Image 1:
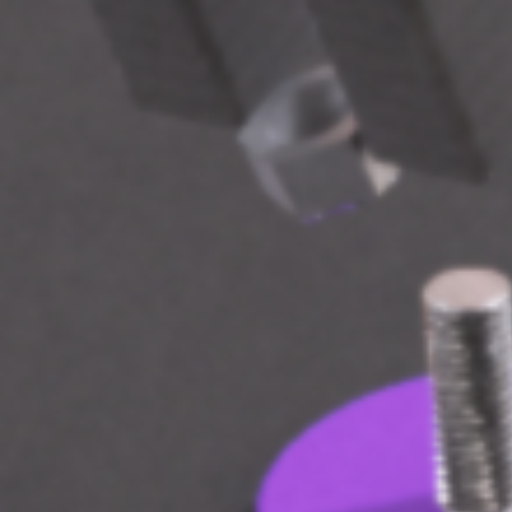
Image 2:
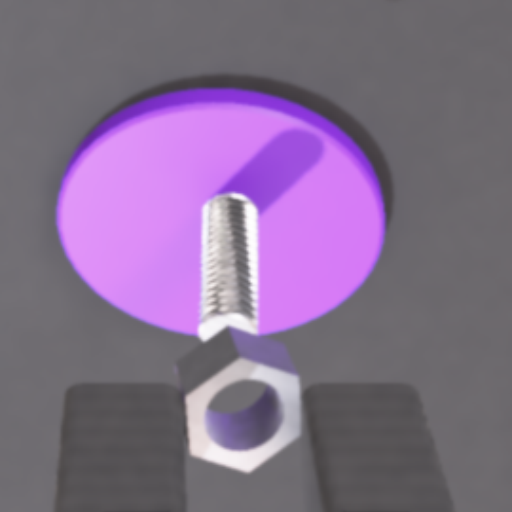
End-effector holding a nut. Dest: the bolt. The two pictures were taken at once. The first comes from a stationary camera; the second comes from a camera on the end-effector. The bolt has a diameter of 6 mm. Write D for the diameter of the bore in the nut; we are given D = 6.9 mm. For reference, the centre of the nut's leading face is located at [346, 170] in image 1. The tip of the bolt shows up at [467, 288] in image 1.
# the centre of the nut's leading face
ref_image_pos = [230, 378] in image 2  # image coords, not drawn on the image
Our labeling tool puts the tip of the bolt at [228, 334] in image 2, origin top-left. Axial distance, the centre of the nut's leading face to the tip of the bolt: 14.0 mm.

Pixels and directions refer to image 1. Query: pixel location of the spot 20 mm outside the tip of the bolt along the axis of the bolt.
[447, 19]
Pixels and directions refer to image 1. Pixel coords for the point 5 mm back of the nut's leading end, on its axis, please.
[314, 110]
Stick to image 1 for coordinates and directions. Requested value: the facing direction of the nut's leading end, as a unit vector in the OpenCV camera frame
[0.44, 0.80, 0.39]
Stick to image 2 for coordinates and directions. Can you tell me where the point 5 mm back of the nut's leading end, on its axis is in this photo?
[244, 414]
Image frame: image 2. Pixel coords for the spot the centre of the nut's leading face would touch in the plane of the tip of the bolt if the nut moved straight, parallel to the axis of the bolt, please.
[233, 254]
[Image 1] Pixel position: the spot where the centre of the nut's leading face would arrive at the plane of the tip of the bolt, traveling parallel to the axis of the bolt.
[361, 359]
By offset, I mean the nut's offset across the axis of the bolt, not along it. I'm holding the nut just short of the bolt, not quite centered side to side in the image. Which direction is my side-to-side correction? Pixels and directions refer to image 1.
Rightward.
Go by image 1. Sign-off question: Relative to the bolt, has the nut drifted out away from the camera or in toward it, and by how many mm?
In toward the camera, 8.7 mm
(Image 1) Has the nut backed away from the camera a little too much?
No
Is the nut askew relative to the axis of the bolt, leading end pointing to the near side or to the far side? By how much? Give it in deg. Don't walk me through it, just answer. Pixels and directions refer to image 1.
5 degrees to the far side
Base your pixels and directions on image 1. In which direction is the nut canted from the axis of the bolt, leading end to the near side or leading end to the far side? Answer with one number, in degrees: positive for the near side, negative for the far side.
-5
